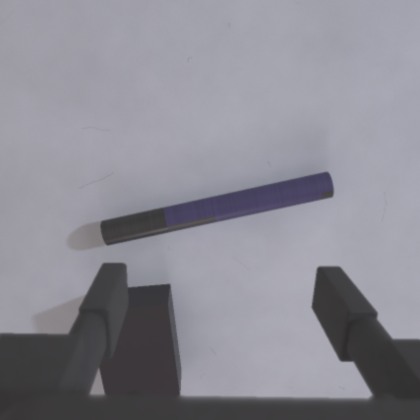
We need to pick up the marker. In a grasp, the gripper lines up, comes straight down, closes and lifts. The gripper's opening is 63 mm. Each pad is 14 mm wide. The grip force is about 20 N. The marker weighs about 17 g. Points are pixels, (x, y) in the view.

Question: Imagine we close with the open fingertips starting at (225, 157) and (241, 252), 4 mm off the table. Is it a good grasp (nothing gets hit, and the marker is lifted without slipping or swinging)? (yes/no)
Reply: yes
